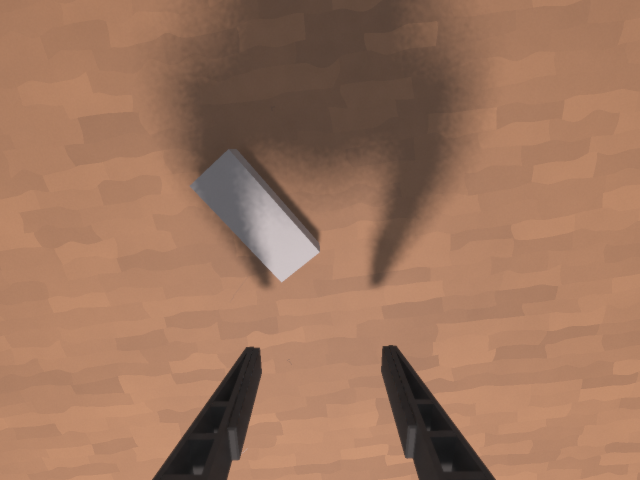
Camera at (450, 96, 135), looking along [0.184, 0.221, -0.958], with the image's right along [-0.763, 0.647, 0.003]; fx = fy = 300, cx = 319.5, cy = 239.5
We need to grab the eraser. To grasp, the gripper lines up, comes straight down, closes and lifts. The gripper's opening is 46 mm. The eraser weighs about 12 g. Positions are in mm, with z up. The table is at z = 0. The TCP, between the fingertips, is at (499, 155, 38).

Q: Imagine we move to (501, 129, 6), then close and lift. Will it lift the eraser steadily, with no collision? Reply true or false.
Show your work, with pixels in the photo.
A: Open fingertips: (232, 278) and (330, 277)
Their height above the table: 6 mm
Way in: clear.
The fingers overlap it by 6 mm from their tips.
They only catch its edge, so the first finger pushes it aside.
Answer: false
